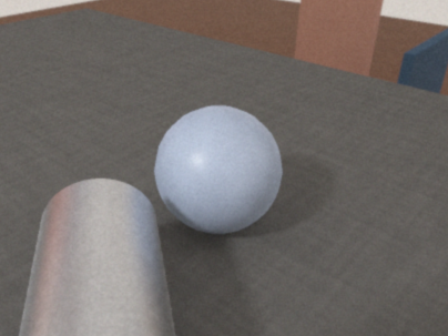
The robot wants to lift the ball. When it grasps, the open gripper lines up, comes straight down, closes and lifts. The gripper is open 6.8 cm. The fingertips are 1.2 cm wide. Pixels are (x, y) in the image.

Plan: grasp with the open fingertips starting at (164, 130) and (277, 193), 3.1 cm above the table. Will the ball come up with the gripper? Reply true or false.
true
